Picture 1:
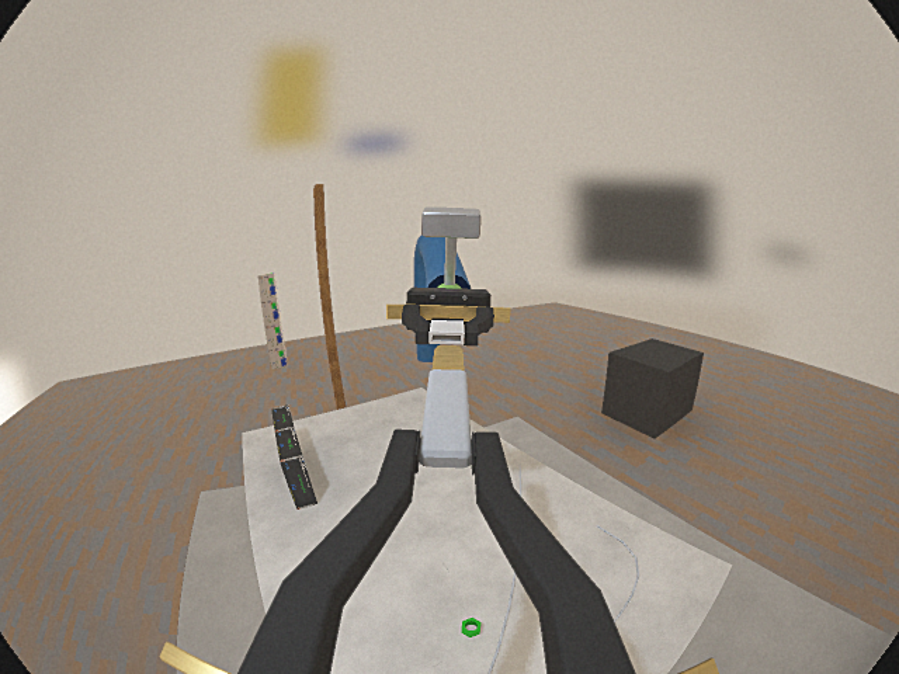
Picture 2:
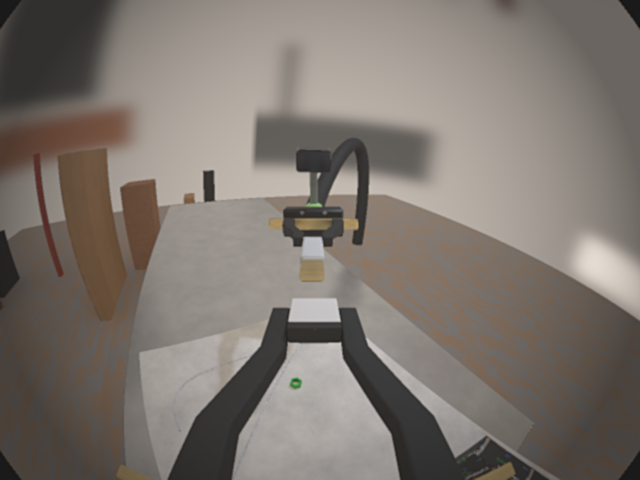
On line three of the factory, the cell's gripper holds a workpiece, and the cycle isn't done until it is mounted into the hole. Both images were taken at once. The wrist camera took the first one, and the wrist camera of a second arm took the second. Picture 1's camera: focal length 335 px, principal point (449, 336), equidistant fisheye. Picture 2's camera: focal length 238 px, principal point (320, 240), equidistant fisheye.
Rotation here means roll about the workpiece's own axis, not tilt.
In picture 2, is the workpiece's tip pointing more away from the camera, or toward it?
Toward
